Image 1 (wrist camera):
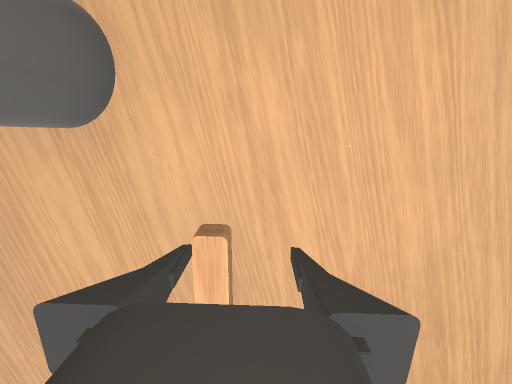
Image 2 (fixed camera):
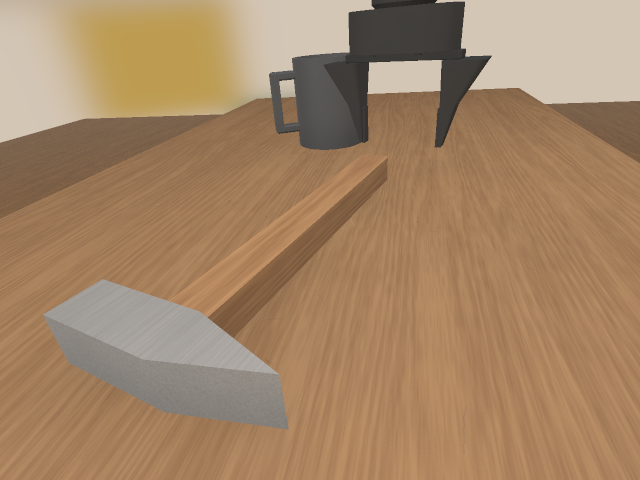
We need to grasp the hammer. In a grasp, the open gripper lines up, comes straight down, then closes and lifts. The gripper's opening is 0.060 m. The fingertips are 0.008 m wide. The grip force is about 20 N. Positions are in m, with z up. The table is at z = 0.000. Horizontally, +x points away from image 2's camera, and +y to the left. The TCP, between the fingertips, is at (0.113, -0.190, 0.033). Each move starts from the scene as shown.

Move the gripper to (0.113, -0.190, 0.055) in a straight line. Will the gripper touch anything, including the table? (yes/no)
no

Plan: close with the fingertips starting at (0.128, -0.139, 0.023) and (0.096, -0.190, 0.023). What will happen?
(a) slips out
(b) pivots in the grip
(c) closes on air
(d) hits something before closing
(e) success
c
